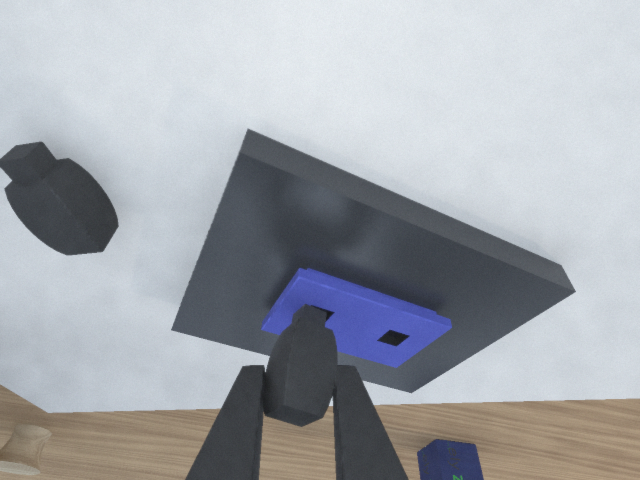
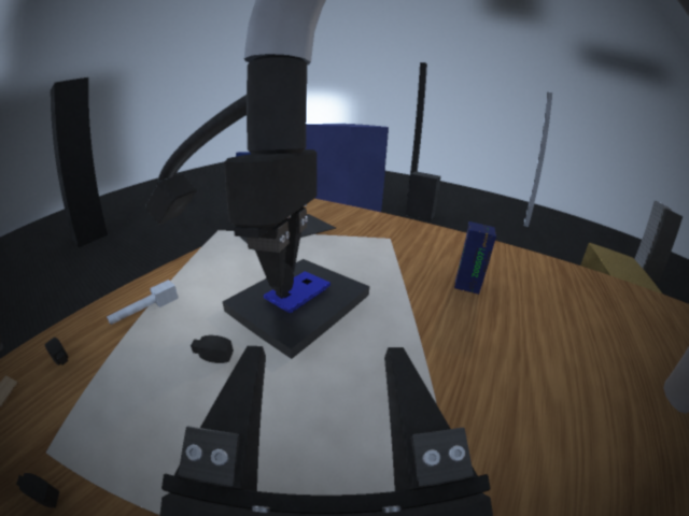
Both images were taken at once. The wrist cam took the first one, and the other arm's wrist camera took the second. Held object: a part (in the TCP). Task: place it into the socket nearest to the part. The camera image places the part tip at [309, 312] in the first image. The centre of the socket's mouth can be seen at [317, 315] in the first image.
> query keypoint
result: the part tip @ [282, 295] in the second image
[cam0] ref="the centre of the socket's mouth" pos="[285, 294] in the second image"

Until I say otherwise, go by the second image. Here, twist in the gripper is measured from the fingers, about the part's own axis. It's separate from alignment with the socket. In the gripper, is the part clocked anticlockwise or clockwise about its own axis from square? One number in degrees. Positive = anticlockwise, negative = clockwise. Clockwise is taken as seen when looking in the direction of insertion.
-27
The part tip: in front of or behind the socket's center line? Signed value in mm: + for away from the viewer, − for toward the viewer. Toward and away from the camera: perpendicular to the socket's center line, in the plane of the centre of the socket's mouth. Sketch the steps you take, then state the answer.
The second image: tip at [282, 295], socket at [285, 294]
The first image: tip at [309, 312], socket at [317, 315]
Let g be the gap along the axis, d the offset away from the second image's camera, and s the offset to the right in the second image
s ≈ -2.8 mm
In the second image it looks -0.3 mm out along the axis: 0.82 g + 0.57 d = -0.3
In the first image it looks -2.4 mm across the axis (right is positive): 0.92 d + 0.4 s = -2.4
Solving: g = 0.6 mm, d = -1.4 mm
So: -1.4
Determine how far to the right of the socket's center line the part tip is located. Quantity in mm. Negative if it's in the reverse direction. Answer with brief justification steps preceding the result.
Tip at [282, 295], socket at [285, 294]
Gap along the axis ≈ 0.6 mm
Pushed straight in, it lands at [282, 295]
Its miss has a component of 3.2 px to the left
Scale that way ≈ 1.16 px/mm
Offset = 3.2 / 1.16 = 2.8 mm
So: -2.8
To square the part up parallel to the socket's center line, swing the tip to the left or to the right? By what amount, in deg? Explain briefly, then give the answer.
Tip at [282, 295]
10 mm back along its center line: [281, 286]
If it were straight, that would be at [281, 285]
The difference has a component of 0.2 px to the right
At about 1.19 px/mm, that's 0.2 / 1.19 = 0.2 mm
Its tail end leans asin(0.2 / 10) = 1° that way, so its tip points to the left
So: right, 1 degree
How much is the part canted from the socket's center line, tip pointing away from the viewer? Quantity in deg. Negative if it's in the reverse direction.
6
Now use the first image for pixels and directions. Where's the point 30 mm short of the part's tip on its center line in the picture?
[293, 413]
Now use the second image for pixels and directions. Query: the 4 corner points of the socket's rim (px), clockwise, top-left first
[278, 294], [285, 290], [291, 294], [285, 298]
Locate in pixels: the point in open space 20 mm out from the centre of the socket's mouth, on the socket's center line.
[284, 274]
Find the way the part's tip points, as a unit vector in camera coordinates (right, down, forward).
[-0.08, 0.84, 0.53]
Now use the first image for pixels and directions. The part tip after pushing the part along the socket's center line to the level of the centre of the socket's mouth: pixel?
[309, 311]
